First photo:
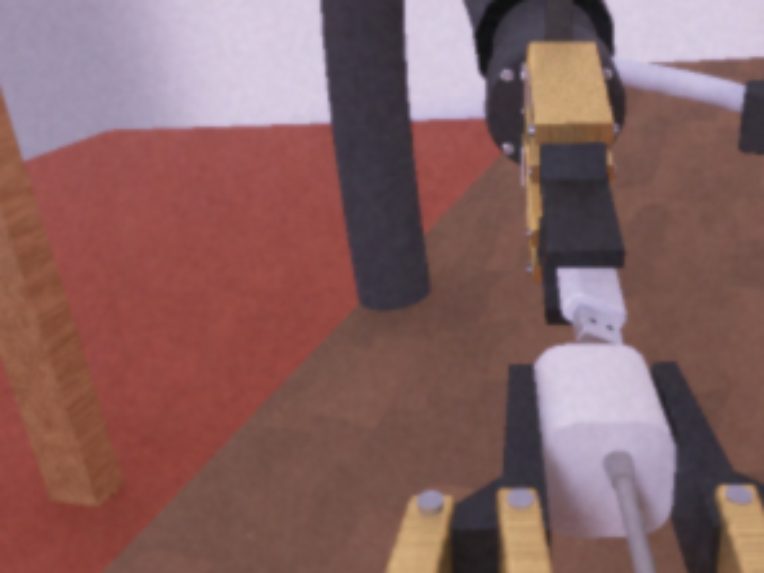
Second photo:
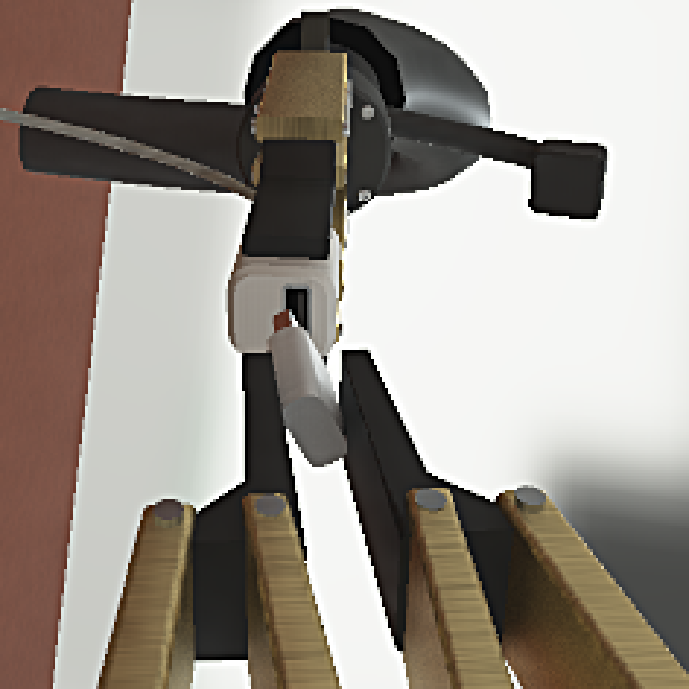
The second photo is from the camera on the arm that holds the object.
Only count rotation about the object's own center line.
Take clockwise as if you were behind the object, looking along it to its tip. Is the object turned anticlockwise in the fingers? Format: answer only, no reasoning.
Yes
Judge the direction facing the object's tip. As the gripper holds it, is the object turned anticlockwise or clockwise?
Clockwise
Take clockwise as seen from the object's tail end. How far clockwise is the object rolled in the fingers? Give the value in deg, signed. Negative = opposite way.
-28
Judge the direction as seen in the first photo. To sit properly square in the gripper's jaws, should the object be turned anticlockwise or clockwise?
Anticlockwise
